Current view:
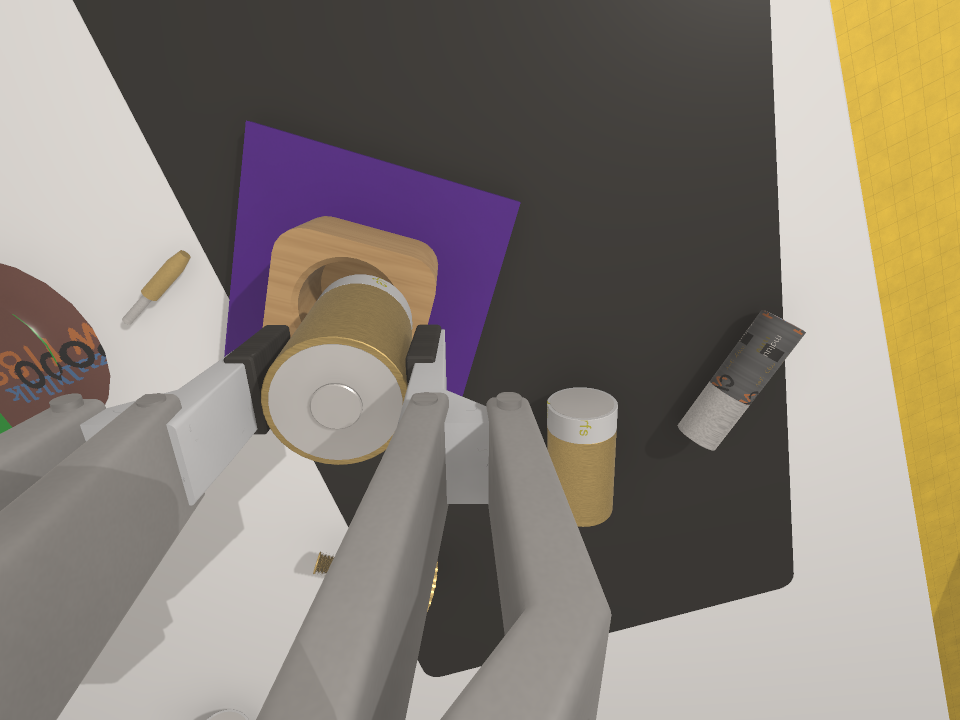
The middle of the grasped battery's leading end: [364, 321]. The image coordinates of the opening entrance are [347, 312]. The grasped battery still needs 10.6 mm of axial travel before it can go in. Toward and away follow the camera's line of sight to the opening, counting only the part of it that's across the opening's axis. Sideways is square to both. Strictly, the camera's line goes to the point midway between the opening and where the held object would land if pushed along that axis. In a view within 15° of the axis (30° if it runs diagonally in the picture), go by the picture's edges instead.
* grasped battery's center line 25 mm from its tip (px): [355, 347]
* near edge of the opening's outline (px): [371, 270]
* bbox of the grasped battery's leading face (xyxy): [314, 274, 412, 365]
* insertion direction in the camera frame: [-0.06, -0.38, 0.92]
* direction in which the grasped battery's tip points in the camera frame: [-0.12, -0.39, 0.91]
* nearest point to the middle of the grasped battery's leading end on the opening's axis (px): [341, 321]
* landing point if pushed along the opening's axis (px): [368, 312]
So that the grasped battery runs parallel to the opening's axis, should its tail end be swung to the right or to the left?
left
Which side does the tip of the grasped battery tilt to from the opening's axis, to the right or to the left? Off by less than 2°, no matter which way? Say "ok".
left
